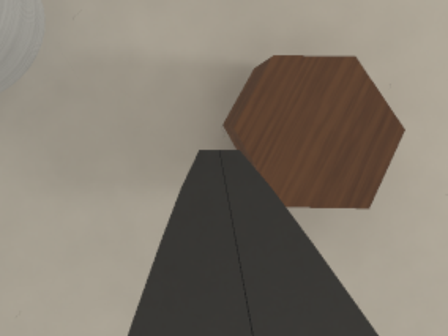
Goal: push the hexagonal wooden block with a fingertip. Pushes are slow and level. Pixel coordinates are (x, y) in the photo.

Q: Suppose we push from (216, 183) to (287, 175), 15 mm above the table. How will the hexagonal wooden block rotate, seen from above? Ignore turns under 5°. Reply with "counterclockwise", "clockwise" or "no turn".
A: counterclockwise
